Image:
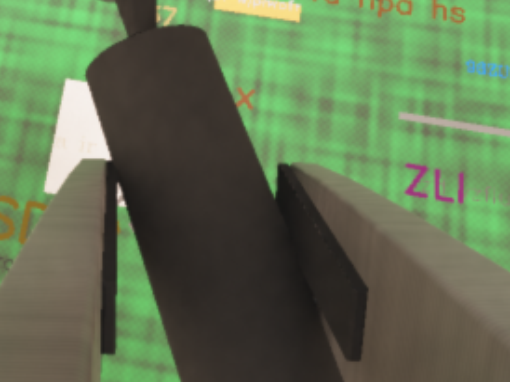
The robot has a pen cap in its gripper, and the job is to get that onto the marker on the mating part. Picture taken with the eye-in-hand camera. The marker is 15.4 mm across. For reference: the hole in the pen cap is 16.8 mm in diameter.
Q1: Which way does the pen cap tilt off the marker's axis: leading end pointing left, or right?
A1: Left
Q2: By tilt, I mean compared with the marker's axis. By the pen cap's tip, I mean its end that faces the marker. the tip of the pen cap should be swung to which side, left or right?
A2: right
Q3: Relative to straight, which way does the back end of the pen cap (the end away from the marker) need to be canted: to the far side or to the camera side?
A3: Far side
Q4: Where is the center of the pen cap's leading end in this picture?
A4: [146, 56]
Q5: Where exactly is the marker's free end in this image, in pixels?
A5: [142, 35]
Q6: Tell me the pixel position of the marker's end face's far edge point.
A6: [142, 39]
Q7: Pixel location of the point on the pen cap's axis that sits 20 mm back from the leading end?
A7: [189, 177]
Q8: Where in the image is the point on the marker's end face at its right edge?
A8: [156, 33]
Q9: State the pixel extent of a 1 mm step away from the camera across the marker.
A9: 1.7
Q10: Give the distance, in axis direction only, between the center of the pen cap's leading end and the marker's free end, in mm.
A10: 3.5
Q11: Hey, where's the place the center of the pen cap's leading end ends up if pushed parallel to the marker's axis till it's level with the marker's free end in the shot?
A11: [142, 35]
